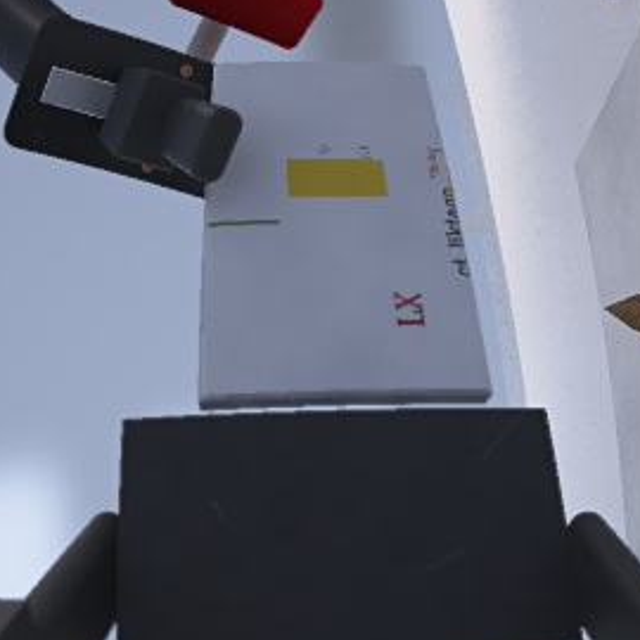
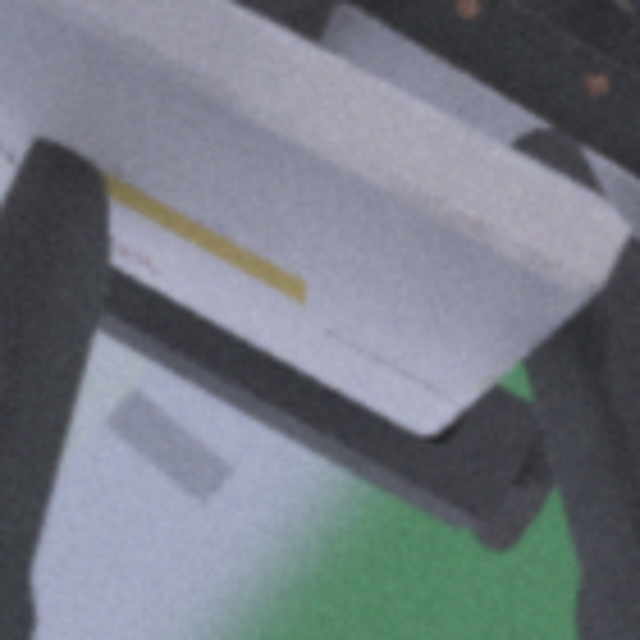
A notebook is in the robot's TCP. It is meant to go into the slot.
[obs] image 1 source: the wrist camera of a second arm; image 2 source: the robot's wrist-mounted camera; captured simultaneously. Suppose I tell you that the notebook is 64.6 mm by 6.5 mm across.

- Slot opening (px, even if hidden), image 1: (339, 427)
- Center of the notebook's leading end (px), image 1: (349, 400)
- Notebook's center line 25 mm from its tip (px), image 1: (341, 307)
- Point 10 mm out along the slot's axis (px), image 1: (336, 386)
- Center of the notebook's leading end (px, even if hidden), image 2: (249, 317)
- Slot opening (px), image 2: (270, 326)
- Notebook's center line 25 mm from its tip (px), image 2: (242, 286)
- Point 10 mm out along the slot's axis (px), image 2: (268, 315)
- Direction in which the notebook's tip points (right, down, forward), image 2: [0.00, 0.25, 0.97]
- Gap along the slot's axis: 7 mm
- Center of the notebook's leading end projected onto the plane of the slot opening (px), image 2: (251, 324)
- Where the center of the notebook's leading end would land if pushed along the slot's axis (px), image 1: (351, 430)
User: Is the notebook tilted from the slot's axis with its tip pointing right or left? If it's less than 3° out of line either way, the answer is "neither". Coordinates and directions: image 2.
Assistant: neither
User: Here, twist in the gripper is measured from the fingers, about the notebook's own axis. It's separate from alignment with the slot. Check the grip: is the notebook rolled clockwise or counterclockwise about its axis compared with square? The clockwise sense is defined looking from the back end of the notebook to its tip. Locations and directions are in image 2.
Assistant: Clockwise
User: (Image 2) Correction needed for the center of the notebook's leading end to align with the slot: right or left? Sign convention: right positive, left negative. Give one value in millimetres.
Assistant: 3
